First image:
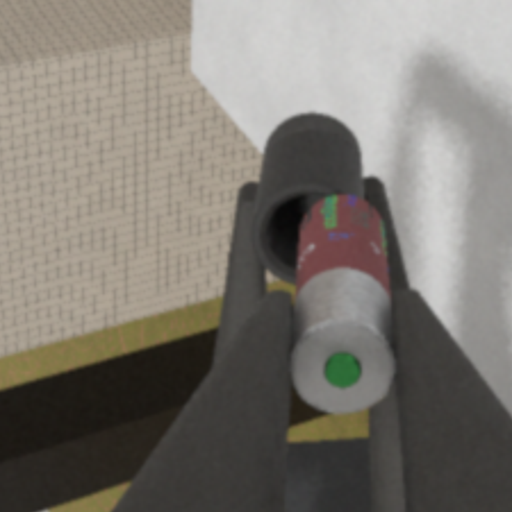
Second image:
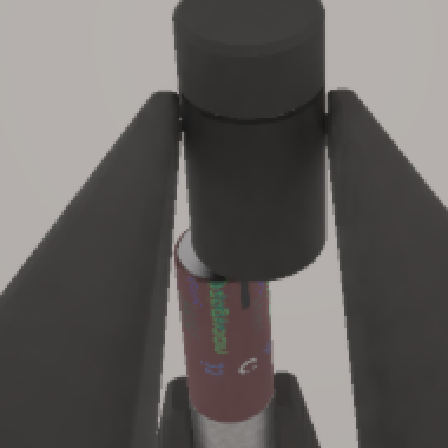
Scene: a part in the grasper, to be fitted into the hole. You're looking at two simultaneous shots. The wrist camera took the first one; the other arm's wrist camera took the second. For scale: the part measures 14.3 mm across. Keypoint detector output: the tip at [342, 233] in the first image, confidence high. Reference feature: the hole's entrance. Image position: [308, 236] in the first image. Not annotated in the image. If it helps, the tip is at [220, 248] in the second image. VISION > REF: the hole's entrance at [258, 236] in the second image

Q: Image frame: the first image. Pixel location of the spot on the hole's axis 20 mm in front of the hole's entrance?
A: [306, 286]

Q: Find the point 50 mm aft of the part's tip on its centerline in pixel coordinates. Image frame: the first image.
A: [342, 368]

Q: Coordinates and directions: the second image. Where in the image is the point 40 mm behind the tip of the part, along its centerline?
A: [233, 416]

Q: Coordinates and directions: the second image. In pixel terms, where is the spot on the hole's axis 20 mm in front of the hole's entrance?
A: [263, 331]

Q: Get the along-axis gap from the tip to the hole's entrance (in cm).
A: 0.41 cm

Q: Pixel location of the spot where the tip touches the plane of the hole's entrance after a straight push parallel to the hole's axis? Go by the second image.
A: [218, 228]

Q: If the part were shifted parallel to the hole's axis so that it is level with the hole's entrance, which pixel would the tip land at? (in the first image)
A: [342, 223]

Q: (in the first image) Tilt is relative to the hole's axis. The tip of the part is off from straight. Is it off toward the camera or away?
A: away

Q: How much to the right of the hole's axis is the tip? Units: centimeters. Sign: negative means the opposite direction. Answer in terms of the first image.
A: 0.59

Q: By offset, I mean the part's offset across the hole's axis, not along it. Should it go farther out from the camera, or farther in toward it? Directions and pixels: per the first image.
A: Farther out from the camera, 2.5 mm.

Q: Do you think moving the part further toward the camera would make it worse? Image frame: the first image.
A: Yes

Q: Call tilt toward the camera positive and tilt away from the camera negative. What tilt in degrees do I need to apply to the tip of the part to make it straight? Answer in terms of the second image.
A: -3°

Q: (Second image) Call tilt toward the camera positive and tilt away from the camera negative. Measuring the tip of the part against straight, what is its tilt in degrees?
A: +3°

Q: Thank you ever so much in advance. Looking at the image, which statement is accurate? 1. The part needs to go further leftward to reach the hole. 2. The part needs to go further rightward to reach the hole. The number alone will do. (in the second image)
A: 2

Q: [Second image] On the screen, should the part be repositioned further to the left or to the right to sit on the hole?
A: It should be repositioned further to the right.
